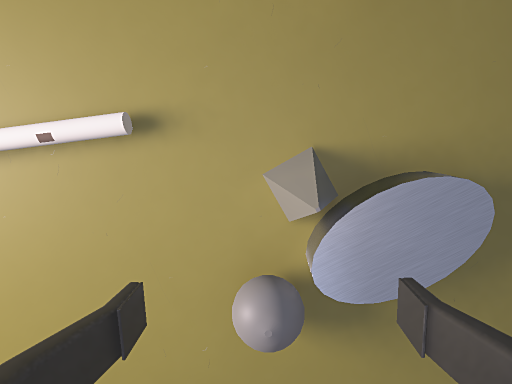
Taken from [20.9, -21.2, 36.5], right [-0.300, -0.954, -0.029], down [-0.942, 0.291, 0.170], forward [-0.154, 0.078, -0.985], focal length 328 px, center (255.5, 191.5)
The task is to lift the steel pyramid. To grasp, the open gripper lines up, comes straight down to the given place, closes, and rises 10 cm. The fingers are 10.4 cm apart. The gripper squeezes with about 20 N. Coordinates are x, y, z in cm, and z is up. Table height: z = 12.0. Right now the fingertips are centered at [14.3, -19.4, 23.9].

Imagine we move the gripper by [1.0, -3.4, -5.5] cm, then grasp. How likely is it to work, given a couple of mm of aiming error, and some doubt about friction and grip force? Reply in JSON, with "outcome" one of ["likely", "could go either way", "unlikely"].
{"outcome": "could go either way"}

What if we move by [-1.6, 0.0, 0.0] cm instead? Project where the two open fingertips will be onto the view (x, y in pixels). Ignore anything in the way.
[158, 336] and [406, 334]

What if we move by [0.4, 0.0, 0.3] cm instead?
[139, 298] and [397, 294]

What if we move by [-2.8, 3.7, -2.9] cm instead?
[118, 341] and [316, 339]
